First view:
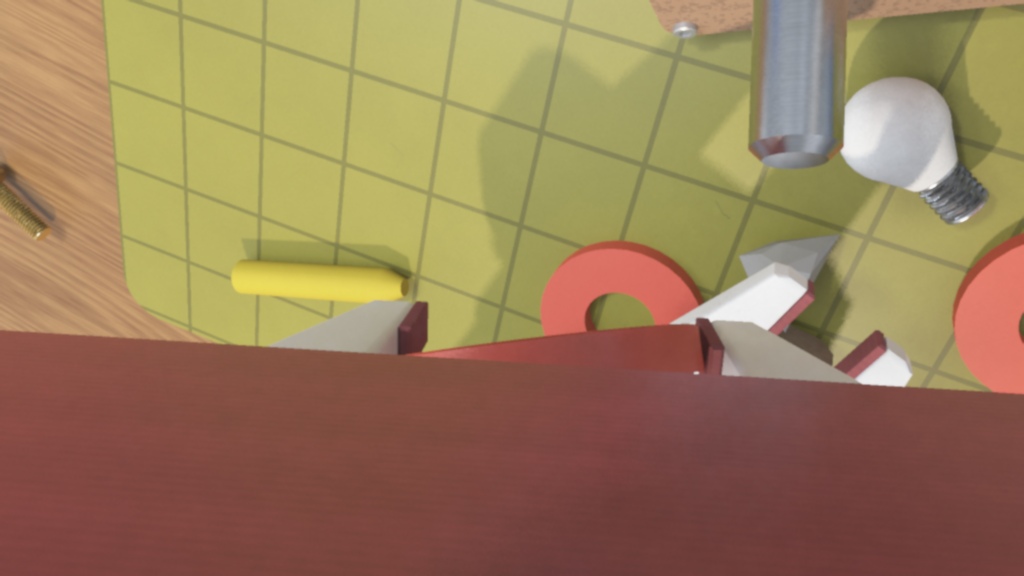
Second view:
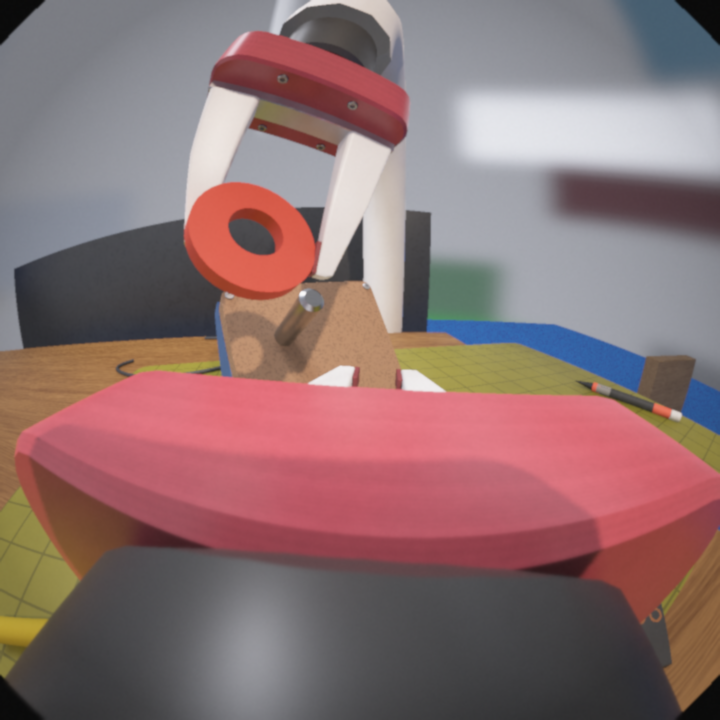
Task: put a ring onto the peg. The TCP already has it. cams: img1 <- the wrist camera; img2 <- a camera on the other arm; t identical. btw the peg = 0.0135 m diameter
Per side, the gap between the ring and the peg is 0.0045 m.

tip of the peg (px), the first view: (794, 160)
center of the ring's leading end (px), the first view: (521, 347)
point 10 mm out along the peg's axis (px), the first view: (792, 227)
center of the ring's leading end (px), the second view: (249, 240)
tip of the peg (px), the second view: (313, 298)
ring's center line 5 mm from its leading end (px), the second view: (255, 233)
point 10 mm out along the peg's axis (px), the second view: (321, 287)
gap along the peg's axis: 30.0 mm
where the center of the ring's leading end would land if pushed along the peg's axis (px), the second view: (236, 282)
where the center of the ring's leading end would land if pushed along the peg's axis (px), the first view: (533, 150)
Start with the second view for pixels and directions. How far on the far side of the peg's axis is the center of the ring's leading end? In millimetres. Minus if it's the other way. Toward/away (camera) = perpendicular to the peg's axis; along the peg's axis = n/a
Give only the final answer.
-12.7
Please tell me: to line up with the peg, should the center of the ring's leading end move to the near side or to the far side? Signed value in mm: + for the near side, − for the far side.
-12.7
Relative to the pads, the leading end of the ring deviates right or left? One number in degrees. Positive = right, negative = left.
-11
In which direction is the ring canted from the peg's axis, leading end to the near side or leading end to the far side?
near side
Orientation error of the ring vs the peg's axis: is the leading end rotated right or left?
left
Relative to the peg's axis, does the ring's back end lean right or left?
right
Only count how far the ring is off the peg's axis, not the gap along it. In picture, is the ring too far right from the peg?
No
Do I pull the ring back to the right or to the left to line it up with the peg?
right
